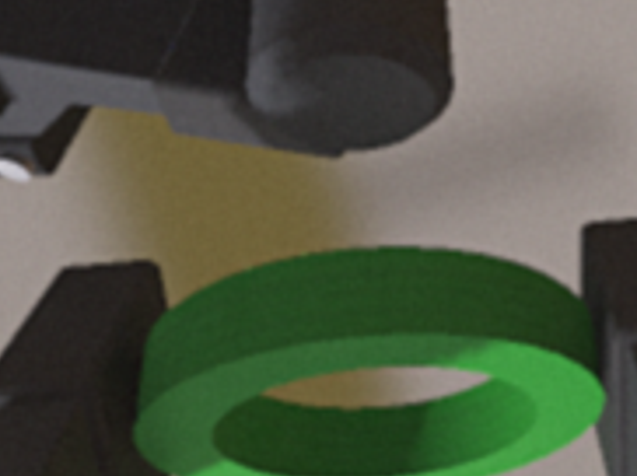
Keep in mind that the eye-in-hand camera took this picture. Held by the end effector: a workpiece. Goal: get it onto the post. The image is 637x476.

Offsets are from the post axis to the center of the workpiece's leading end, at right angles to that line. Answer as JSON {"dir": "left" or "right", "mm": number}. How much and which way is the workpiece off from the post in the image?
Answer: {"dir": "right", "mm": 2.3}

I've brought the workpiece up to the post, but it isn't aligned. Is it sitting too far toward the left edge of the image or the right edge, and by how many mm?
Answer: The right edge, 2.3 mm

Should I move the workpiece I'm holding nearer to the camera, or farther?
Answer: I should move it nearer.
